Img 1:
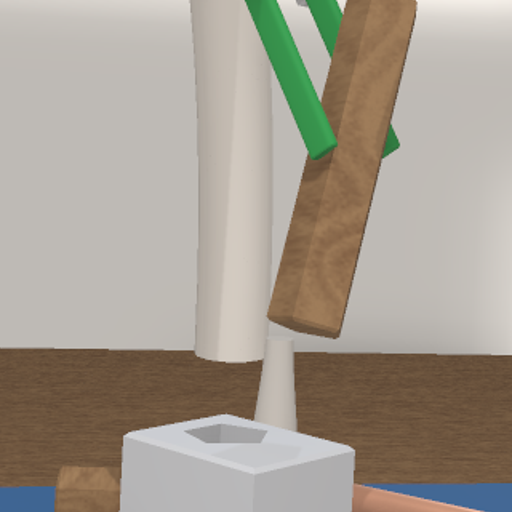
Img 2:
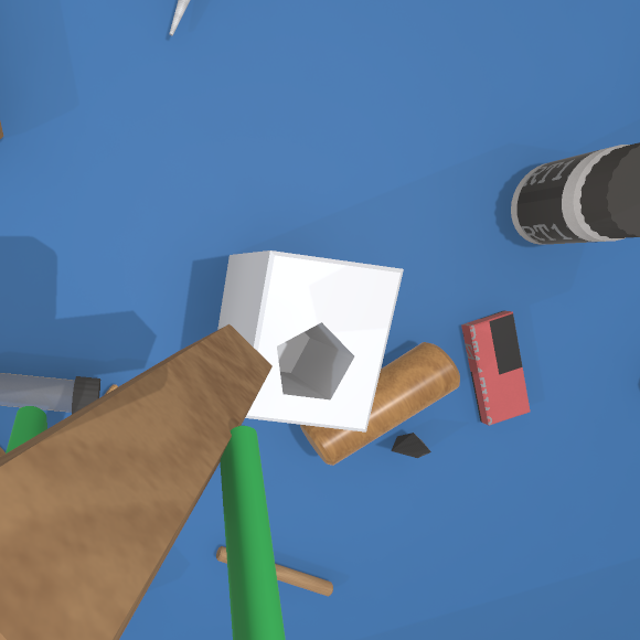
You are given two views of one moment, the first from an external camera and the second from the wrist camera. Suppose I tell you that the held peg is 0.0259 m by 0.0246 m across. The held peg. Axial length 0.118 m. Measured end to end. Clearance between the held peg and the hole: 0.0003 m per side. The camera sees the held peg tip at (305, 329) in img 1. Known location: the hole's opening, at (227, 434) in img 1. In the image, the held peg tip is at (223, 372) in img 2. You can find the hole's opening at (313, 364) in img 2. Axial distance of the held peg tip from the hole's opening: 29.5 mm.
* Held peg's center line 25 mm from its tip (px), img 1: (323, 256)
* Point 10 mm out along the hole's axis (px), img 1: (229, 402)
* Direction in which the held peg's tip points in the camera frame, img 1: [-0.23, 0.94, -0.26]
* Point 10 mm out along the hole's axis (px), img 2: (323, 369)
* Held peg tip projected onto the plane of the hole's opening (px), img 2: (208, 354)
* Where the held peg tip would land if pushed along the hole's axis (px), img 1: (300, 418)

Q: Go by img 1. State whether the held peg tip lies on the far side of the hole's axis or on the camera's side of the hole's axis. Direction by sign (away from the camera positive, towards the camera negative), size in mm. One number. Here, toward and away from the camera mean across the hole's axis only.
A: 27

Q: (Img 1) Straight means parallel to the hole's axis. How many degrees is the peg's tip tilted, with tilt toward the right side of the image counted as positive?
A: -11°

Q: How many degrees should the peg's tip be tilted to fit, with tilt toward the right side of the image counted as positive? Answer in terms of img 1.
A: 11°

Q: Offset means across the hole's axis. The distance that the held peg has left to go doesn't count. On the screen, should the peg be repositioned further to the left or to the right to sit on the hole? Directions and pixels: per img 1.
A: It should be repositioned further to the left.

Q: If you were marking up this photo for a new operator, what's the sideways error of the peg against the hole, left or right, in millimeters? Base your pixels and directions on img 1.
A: Right, 23 mm

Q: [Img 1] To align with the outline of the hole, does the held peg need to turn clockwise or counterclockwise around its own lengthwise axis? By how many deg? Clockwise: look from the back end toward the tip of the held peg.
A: 1° clockwise

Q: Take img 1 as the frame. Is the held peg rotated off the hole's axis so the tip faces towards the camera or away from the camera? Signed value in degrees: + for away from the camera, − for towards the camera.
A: -17

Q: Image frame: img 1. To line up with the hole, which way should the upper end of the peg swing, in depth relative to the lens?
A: Toward the lens

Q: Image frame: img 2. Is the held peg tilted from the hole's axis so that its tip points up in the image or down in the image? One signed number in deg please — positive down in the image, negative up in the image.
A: -1
